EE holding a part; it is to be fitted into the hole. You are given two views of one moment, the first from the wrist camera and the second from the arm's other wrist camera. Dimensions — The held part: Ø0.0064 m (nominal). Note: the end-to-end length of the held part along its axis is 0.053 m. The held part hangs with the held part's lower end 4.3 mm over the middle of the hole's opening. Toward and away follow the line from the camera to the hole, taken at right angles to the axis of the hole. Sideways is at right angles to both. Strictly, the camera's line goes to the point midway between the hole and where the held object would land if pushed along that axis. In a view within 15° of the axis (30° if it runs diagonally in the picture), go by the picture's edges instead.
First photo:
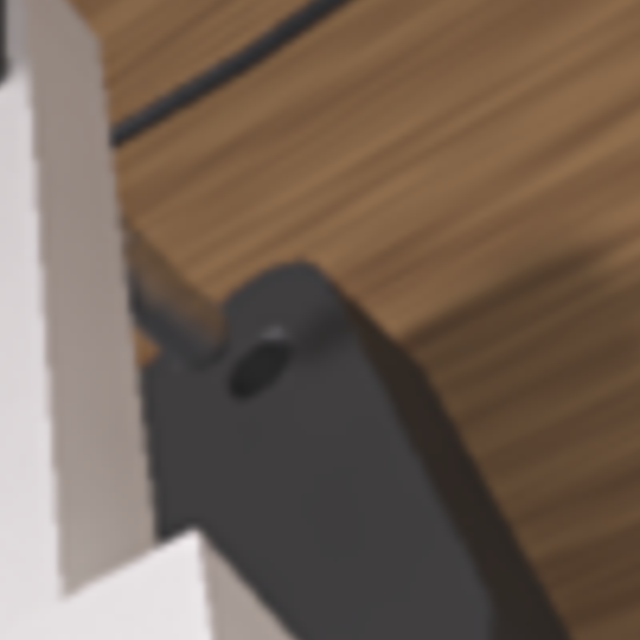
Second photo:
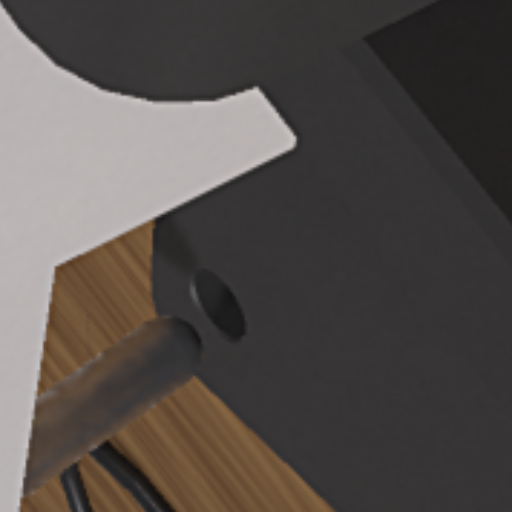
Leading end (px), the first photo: (217,356)
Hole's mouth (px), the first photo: (259,364)
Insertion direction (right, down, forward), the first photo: [0.69, 0.62, 0.37]
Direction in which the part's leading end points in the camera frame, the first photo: [0.69, 0.64, 0.33]
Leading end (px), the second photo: (193,333)
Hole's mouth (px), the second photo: (217,305)
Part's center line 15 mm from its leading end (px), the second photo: (59,427)
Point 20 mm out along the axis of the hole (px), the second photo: (40,423)
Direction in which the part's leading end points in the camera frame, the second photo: [0.80, -0.57, 0.20]
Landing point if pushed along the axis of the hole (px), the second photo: (231,308)
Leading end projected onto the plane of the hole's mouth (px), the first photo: (247,384)
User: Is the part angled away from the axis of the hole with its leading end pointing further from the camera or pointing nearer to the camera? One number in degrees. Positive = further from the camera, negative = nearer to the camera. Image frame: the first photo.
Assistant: -3
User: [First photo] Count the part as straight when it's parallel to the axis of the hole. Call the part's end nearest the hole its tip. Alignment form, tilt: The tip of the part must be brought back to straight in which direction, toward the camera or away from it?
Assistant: The tip must be brought back 3° away from the camera.
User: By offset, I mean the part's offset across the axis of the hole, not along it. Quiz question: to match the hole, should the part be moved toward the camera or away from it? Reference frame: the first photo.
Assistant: Away from it
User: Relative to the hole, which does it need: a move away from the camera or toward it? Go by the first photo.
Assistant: away
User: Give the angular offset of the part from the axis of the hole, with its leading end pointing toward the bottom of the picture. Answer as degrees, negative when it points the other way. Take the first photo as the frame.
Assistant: 1
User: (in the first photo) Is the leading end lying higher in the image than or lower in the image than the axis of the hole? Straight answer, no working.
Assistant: Lower
